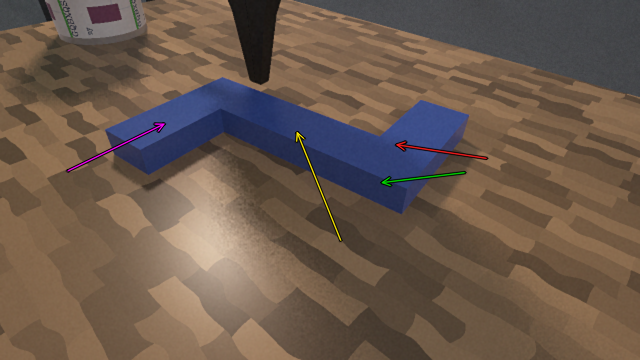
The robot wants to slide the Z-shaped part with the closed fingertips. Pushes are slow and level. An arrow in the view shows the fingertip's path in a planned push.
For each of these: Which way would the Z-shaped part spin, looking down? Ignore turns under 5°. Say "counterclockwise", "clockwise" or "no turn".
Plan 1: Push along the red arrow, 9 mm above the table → no turn
